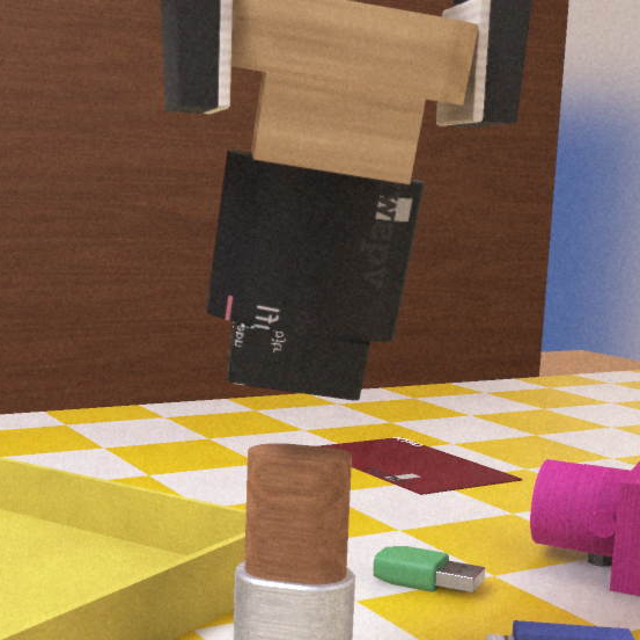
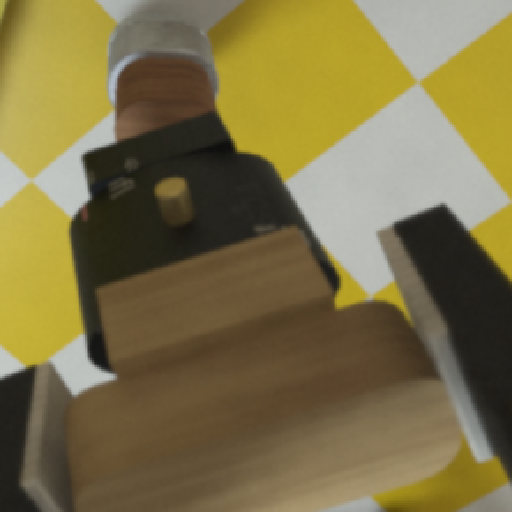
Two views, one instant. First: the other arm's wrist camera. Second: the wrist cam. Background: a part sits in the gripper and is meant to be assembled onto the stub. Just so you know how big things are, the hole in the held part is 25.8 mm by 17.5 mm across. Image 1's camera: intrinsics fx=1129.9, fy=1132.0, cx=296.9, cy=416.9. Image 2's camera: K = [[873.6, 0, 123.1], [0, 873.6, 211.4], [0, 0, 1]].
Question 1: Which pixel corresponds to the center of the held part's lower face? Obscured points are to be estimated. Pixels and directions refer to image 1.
(291, 379)
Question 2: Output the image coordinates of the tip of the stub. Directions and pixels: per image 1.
(299, 452)
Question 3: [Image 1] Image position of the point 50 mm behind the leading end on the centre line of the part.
(329, 151)
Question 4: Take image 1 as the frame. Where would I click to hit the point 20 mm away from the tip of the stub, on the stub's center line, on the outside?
(302, 365)
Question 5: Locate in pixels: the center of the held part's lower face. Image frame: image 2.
(161, 172)
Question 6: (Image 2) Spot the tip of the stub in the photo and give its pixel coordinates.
(168, 133)
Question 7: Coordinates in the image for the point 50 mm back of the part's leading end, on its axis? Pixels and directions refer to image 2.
(218, 330)
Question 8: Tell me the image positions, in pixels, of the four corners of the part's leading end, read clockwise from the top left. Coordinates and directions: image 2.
(79, 153), (217, 108), (238, 191), (108, 233)
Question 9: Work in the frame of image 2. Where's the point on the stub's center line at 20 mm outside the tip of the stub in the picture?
(172, 173)
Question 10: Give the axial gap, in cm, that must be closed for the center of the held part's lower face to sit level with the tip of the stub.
1.68 cm
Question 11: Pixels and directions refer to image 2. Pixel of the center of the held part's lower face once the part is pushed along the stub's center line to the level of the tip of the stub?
(158, 139)
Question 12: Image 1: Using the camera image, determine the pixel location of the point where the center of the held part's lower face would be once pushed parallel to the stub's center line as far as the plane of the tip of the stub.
(289, 453)
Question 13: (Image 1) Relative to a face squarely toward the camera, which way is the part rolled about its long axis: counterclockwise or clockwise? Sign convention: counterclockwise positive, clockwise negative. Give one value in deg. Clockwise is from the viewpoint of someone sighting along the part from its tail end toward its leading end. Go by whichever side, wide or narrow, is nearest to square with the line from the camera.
6
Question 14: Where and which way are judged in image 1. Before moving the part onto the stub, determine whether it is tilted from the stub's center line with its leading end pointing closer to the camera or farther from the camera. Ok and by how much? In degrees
farther, 5 deg
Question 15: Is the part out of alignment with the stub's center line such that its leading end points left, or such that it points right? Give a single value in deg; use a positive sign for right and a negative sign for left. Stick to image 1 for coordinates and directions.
-7
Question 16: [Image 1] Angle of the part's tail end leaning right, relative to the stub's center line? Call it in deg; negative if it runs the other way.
7
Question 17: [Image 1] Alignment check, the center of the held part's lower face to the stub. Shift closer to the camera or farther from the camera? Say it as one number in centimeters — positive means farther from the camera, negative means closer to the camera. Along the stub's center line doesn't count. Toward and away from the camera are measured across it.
0.10
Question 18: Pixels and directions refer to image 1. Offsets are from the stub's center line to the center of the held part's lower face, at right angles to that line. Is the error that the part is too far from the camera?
No
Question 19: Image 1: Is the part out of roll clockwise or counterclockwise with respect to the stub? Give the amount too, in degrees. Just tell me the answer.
counterclockwise, 18 deg
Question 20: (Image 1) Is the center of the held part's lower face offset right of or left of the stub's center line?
left
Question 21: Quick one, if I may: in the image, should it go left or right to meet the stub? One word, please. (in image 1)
right
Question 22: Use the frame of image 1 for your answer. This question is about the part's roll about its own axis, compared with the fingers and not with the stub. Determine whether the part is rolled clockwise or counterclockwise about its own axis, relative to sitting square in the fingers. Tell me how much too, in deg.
clockwise, 10 deg
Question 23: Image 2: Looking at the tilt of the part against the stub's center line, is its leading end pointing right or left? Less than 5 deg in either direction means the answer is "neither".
left
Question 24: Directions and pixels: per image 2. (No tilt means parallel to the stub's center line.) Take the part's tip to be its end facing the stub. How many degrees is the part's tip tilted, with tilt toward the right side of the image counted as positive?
-8°
